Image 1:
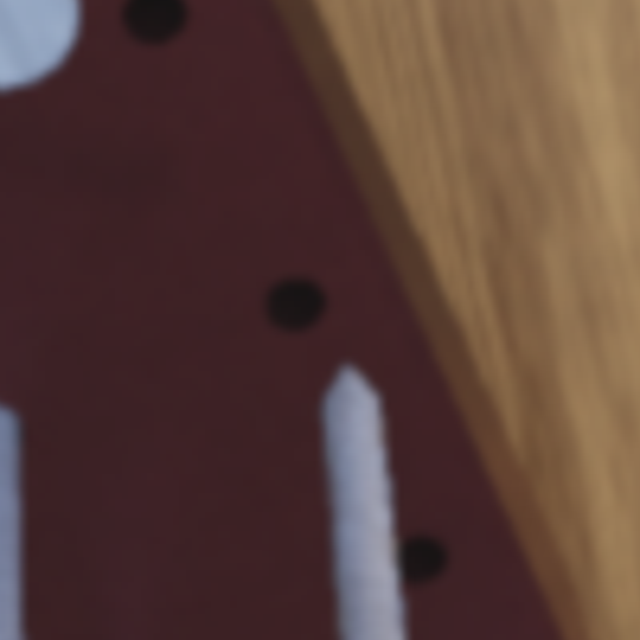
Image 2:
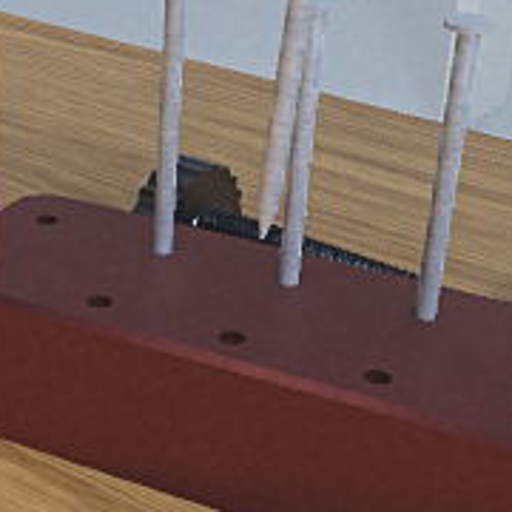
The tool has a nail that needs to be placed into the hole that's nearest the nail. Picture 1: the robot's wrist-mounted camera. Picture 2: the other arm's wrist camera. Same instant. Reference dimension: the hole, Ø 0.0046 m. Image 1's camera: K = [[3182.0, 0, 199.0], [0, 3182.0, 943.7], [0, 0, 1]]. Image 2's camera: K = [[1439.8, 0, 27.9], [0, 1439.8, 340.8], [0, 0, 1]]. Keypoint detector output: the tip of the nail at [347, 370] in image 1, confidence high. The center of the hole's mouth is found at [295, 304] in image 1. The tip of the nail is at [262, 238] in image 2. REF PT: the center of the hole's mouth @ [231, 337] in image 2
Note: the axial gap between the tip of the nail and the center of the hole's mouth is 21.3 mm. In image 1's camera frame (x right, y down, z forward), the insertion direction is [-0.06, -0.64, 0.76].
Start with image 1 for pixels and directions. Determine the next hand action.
Swing the nail's rear end 2° to the right and 3° away from the viewer, pivoting on its tip. Shift the nail 2.9 mm to the left and 6.3 mm away from the viewer. Then push it straight in.
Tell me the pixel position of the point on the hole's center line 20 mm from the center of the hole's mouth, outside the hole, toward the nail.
[318, 445]
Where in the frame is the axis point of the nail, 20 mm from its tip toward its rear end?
[361, 520]
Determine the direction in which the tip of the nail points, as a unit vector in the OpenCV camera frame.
[-0.01, -0.61, 0.79]
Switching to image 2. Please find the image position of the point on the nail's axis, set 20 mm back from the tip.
[281, 116]
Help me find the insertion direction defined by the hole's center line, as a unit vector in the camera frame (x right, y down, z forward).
[0.00, 0.87, 0.49]
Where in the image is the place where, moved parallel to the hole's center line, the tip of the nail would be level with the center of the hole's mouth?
[251, 357]
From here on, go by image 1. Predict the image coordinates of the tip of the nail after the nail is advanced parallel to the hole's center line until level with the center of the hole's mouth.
[320, 222]
